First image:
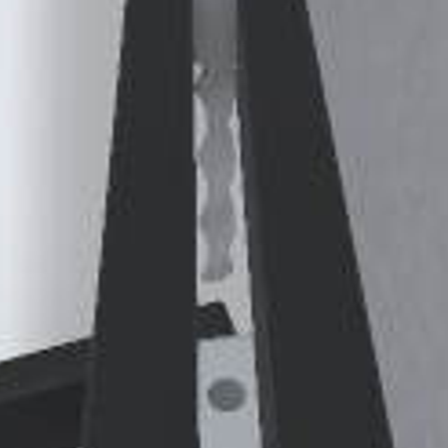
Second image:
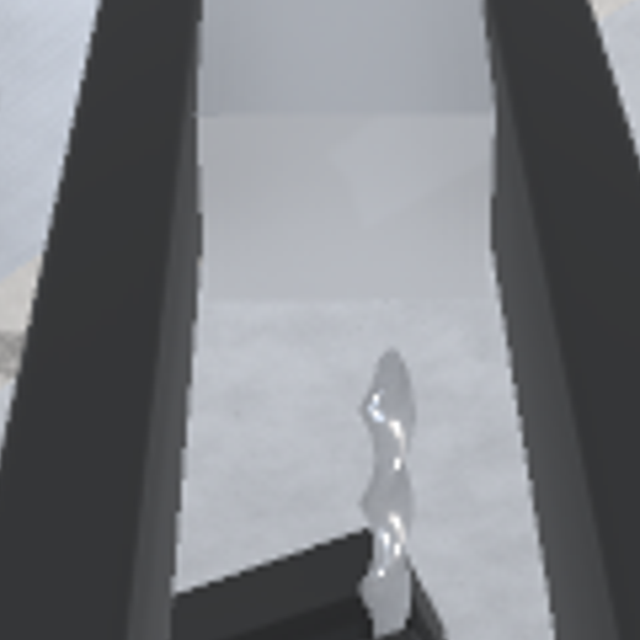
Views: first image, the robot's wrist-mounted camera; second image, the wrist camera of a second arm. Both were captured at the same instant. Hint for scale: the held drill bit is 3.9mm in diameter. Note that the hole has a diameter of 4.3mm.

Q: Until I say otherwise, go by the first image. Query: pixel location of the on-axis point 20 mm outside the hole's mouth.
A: [226, 284]
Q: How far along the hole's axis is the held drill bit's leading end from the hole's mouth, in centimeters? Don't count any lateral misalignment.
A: 1.76 cm
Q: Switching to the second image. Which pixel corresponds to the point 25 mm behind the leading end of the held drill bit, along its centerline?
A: [385, 600]
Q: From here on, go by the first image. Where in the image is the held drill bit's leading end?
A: [216, 273]
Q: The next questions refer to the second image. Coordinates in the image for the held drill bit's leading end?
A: [387, 369]
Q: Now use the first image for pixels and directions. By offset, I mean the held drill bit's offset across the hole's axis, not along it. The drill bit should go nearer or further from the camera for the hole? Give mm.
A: Nearer, 3.1 mm.
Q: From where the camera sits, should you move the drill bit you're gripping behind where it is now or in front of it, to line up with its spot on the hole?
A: In front
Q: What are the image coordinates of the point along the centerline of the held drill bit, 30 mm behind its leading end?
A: [215, 73]
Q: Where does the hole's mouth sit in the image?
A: [226, 394]
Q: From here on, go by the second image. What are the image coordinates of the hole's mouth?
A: [339, 174]
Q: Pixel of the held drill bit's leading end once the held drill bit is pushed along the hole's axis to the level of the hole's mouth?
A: [390, 180]
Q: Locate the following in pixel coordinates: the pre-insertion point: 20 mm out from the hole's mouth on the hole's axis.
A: [340, 388]
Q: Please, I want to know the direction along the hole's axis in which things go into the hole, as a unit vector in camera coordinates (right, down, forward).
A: [-0.03, -0.84, -0.55]
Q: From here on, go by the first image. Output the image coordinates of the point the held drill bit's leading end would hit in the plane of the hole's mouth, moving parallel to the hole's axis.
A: [217, 369]
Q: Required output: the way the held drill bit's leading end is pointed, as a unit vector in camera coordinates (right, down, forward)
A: [0.03, 0.78, 0.62]
